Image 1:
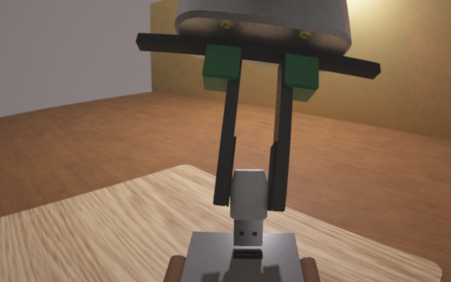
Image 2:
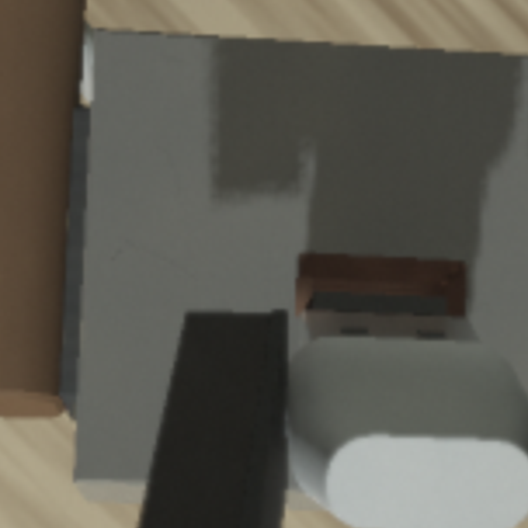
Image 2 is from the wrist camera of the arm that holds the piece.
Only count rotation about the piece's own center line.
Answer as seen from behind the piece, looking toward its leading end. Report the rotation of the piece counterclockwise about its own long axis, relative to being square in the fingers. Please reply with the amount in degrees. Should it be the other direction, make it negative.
-3

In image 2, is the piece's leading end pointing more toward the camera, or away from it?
away

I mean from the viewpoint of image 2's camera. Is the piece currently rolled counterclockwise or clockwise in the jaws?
clockwise

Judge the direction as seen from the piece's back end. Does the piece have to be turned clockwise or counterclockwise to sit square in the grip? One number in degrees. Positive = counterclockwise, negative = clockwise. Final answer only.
3
